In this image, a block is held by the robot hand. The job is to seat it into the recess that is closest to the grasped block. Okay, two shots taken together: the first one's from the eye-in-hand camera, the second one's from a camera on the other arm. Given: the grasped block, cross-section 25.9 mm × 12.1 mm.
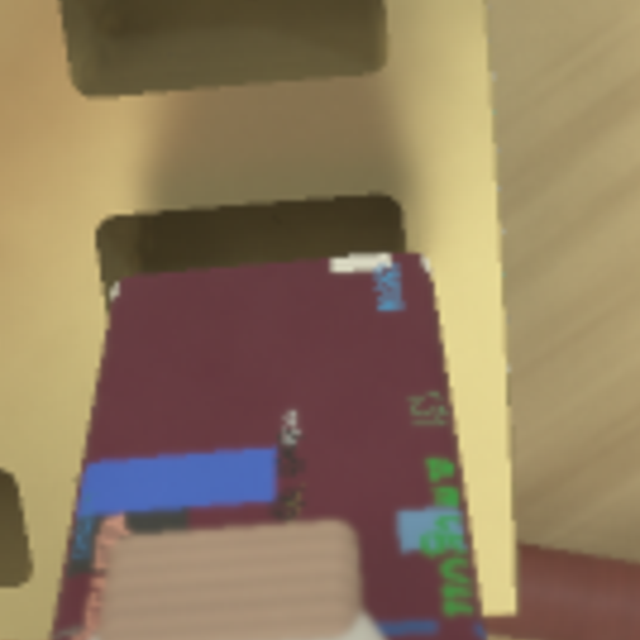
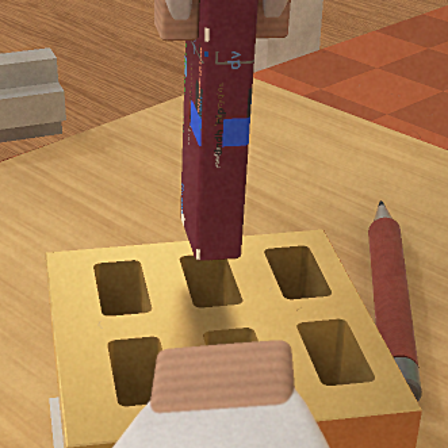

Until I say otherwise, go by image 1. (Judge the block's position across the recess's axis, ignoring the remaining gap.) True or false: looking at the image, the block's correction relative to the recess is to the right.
False

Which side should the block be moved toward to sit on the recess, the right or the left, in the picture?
left

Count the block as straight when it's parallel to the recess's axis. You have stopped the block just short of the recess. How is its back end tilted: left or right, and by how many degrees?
Right, 2°

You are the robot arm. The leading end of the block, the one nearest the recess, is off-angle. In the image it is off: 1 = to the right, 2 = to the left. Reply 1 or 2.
2

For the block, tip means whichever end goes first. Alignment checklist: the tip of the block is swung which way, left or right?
left

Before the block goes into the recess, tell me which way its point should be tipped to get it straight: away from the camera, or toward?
Away

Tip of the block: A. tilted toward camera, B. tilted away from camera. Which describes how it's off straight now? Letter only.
A
